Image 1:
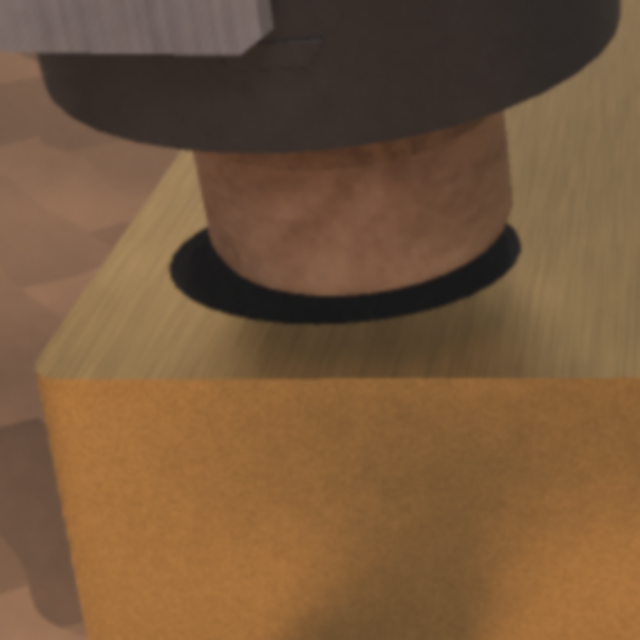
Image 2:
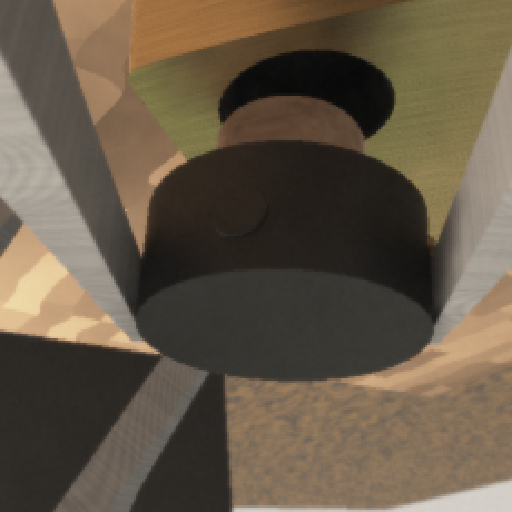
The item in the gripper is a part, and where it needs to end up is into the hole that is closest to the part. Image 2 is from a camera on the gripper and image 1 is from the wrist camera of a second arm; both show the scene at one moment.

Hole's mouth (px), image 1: (346, 252)
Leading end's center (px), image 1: (364, 225)
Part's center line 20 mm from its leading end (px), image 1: (335, 37)
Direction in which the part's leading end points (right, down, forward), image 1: [0.07, 0.80, 0.59]
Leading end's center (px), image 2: (290, 139)
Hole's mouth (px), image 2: (307, 108)
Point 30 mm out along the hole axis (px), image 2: (320, 231)
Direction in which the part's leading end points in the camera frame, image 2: [0.02, -0.95, 0.30]
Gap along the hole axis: 5 mm
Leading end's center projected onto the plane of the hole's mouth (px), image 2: (289, 121)
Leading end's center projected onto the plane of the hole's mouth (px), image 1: (368, 270)
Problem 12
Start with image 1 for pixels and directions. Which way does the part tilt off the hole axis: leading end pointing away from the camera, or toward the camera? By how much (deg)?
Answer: Away, 5°
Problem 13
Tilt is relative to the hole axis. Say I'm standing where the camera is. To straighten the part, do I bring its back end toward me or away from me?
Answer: Away
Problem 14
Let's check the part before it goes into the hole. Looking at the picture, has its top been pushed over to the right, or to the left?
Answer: Left
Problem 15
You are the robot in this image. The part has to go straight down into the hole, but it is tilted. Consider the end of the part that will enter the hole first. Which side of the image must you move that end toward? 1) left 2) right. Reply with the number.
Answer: 1
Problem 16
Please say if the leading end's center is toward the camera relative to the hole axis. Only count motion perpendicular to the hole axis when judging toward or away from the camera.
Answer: Yes
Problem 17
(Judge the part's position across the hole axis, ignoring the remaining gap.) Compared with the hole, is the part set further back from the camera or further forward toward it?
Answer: Further forward
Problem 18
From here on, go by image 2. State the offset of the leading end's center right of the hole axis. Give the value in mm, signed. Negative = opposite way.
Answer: -4
